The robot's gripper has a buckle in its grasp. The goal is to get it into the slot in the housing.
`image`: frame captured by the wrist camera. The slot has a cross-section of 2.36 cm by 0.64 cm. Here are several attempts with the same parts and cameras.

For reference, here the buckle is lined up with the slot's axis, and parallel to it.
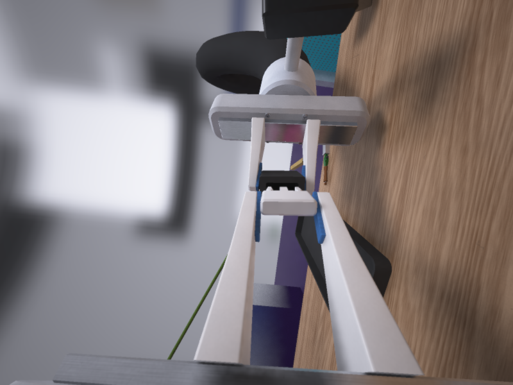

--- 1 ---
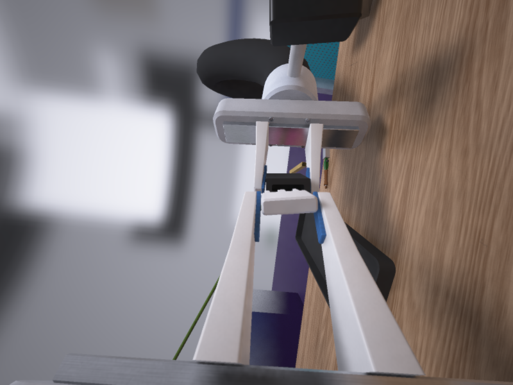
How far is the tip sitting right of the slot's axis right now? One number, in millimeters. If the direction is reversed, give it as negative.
-6.1
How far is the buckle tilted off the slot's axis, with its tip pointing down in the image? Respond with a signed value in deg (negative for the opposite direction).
3
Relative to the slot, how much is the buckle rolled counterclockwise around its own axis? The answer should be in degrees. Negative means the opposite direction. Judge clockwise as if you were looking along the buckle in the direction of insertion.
4
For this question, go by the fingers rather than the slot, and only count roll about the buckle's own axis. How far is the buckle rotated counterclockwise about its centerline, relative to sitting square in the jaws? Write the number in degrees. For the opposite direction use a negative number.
4
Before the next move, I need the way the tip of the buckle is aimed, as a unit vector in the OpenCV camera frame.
[0.02, -0.14, 0.99]
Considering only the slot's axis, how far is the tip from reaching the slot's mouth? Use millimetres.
Can't tell exactly when looking along the axis: about 10 to 26 mm. A side view would help.

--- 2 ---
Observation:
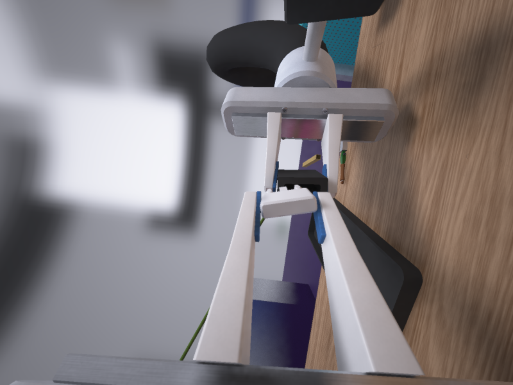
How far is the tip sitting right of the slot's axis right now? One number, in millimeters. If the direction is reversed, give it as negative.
-12.4
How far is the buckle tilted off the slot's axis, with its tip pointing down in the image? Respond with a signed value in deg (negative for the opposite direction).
1
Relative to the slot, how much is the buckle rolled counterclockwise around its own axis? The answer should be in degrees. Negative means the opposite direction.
9
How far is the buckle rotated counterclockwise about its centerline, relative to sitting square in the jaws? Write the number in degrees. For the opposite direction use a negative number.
9
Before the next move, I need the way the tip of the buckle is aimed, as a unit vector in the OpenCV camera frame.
[0.07, -0.21, 0.98]
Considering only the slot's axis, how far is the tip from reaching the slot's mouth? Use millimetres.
Can't tell exactly when looking along the axis: about 0 to 10 mm. A side view would help.

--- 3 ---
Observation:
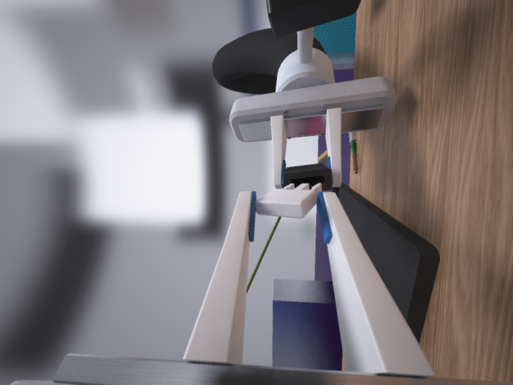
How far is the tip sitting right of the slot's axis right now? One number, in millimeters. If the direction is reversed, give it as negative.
-1.9
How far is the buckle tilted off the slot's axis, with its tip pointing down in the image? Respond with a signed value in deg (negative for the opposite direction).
-5
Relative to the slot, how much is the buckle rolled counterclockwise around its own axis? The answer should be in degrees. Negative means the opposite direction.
-1
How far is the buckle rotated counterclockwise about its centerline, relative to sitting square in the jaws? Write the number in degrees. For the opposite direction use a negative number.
9
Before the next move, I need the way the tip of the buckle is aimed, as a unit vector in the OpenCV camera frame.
[0.53, -0.28, 0.80]
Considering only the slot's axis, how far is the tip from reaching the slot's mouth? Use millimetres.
Can't tell exactly when looking along the axis: about 12 to 28 mm. A side view would help.
